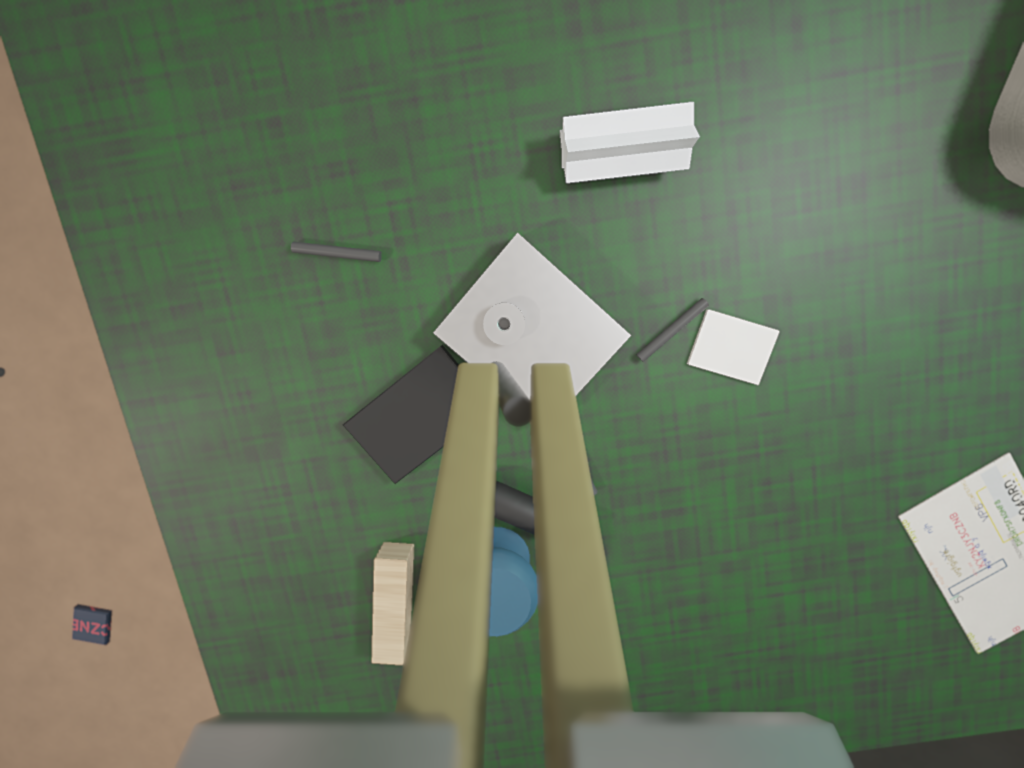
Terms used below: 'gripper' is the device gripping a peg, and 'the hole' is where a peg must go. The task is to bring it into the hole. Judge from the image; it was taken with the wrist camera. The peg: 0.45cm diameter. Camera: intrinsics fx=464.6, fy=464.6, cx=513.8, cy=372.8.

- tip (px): (496, 371)
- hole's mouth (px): (504, 324)
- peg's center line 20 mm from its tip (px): (506, 389)
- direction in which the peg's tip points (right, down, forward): [-0.13, -0.17, 0.98]
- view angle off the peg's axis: 11°
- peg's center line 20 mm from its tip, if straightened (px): (491, 390)
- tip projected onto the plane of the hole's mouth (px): (503, 336)

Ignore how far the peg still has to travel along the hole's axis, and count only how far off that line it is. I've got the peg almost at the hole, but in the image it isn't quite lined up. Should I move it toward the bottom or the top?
top

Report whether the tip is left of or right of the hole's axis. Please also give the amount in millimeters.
0.1 mm left

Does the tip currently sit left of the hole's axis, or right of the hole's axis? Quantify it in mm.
0.1 mm left
